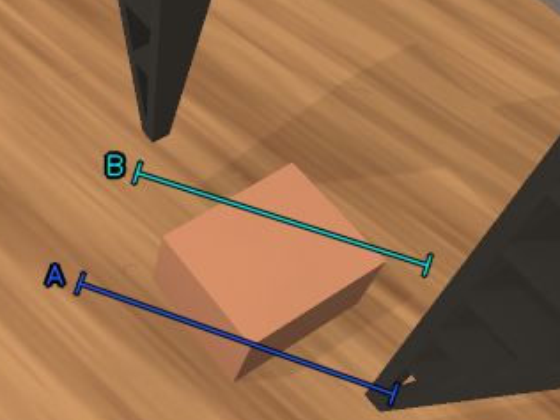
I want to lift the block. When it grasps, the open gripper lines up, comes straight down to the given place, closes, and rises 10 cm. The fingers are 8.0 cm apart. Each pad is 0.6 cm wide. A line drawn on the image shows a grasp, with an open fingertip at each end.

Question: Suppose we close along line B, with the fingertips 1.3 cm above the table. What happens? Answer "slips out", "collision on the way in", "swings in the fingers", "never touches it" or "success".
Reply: slips out
